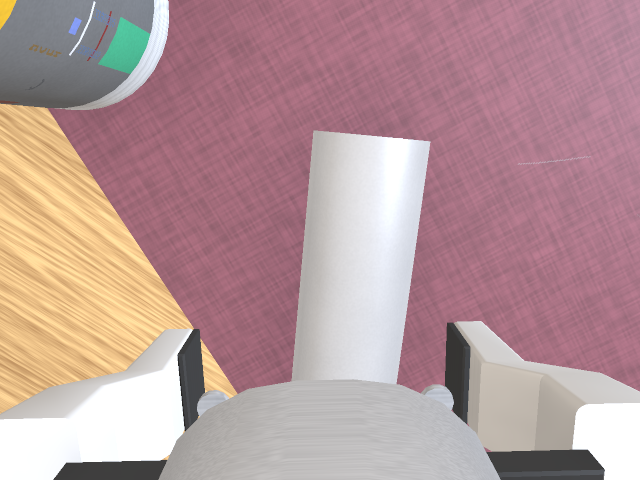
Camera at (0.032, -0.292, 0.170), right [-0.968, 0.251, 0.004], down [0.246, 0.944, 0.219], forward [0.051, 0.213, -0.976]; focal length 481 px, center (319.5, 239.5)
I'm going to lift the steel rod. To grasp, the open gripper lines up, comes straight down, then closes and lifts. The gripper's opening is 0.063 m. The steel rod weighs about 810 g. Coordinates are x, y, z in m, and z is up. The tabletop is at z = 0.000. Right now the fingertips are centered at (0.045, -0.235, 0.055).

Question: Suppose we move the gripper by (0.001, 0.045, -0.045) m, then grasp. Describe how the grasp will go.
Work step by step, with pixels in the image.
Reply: Open fingertips: (266, 416) and (436, 411)
Their height above the table: 0.010 m
Way in: clear.
The fingers overlap it by 0.026 m from their tips.
Width at the pads: 0.036 m
Once gripped, the pads press on it head-on.
Weight: about 810 g
Center of mass: (353, 292), 0.048 m horizontally from the middle of where it's gripped
That's more twist than the pads can resist.
Answer: It swings in the fingers, since they grip too far from its center of mass.

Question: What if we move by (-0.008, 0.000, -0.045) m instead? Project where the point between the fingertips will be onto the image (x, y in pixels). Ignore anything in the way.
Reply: (344, 296)

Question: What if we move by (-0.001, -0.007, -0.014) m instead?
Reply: (321, 313)

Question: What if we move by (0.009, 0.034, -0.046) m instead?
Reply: (322, 390)

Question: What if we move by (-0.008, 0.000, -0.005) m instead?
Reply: (352, 346)

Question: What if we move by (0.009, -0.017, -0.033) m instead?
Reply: (281, 273)

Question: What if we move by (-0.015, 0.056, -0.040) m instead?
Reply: (400, 438)

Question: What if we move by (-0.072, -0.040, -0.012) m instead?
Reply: (555, 136)
